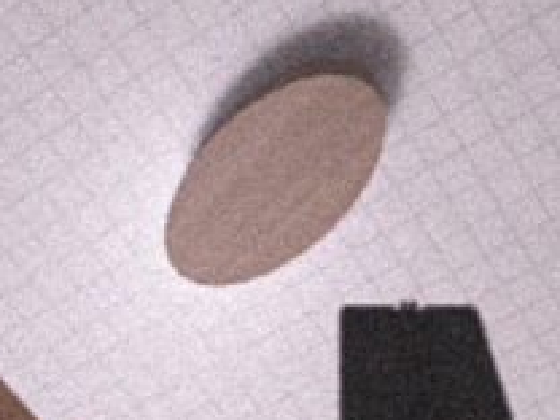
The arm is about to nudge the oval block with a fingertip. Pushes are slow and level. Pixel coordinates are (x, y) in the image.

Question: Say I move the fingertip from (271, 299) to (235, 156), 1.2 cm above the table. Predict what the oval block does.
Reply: It slides, and turns clockwise by about 35° (seen from above).

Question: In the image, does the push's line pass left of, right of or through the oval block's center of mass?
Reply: Left of it
